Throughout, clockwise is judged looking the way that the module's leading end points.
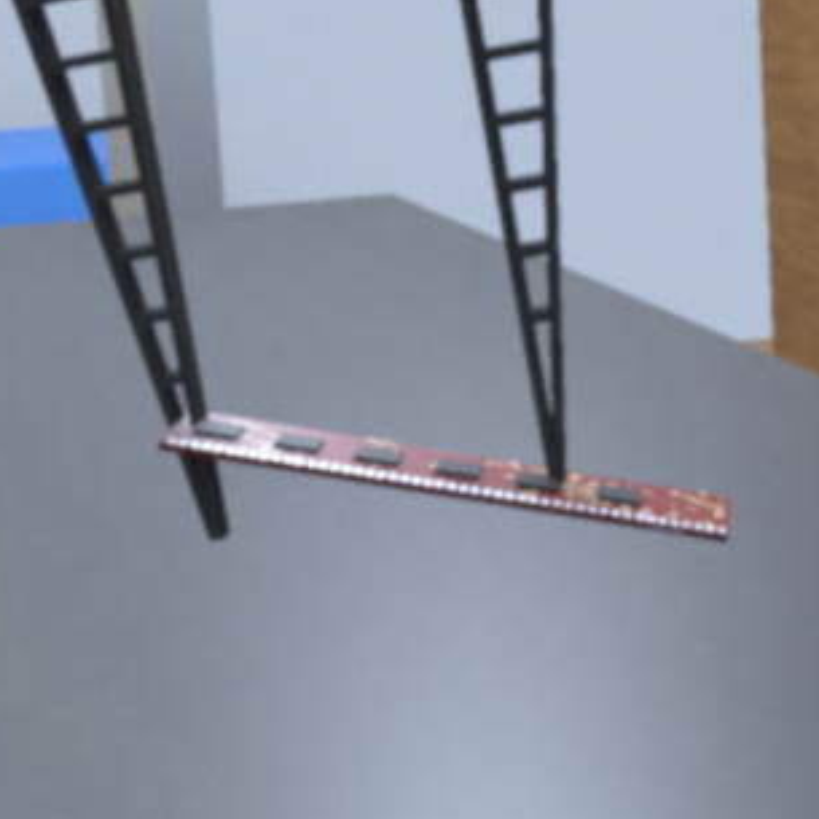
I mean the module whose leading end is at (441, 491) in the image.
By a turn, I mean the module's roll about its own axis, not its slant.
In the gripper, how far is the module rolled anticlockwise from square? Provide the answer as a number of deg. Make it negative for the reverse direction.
+19
